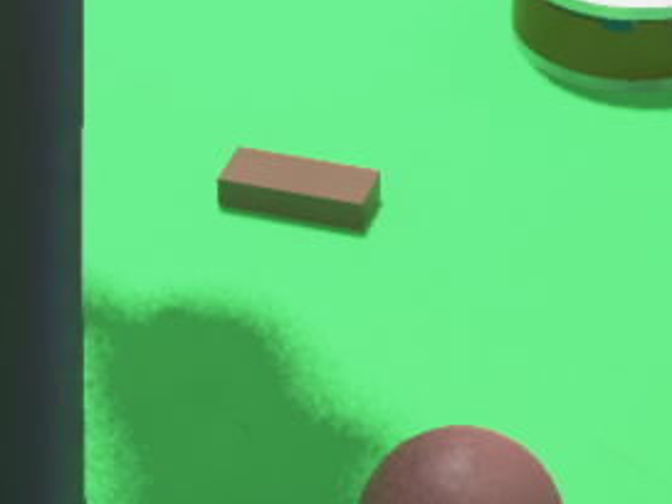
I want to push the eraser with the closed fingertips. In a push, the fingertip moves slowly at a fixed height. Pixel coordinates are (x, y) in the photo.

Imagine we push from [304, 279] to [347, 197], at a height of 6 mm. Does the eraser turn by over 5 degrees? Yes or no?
Yes

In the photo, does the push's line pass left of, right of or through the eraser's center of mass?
Right of it

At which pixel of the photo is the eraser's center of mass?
[298, 187]
